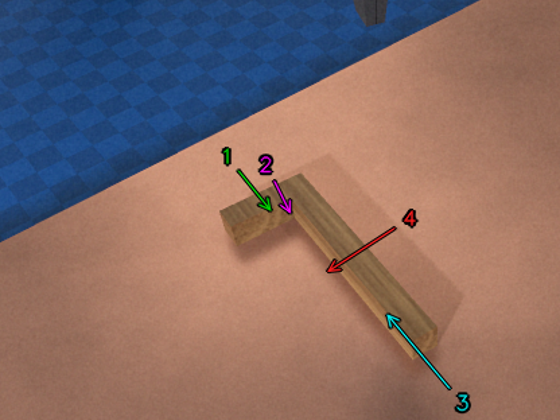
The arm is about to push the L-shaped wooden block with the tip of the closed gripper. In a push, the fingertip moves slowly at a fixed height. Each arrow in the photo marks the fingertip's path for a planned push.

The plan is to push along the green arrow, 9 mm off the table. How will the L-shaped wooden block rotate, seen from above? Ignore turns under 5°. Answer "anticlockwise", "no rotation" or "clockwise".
no rotation
